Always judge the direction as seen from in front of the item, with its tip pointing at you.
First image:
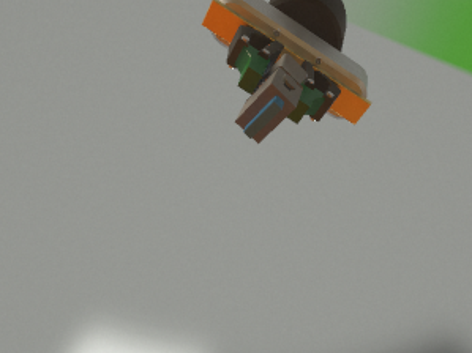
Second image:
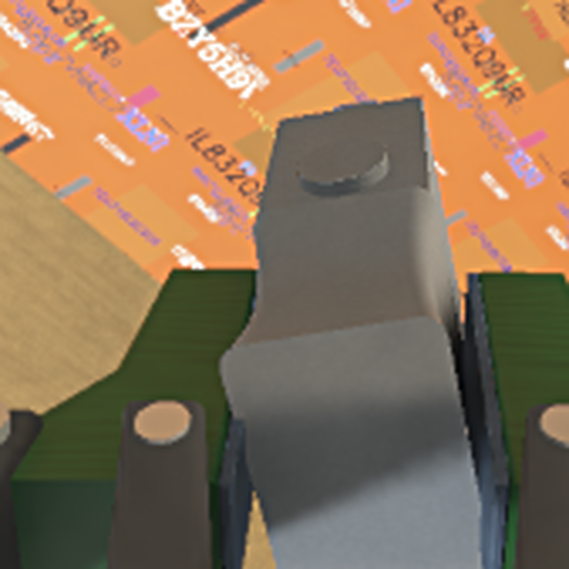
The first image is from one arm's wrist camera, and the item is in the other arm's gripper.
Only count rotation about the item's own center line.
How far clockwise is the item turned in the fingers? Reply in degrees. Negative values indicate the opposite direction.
12
